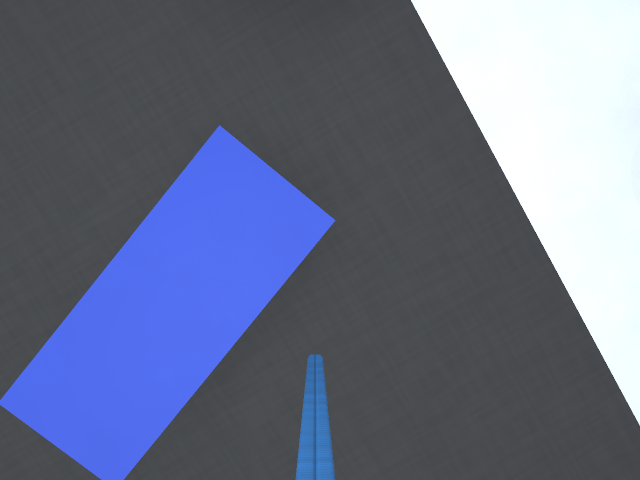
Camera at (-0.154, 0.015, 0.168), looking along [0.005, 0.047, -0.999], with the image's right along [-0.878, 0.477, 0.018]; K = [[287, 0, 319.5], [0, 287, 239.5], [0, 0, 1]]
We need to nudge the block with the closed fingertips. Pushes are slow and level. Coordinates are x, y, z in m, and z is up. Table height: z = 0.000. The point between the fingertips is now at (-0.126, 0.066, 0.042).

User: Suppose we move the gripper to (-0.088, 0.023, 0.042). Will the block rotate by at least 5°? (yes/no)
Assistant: no
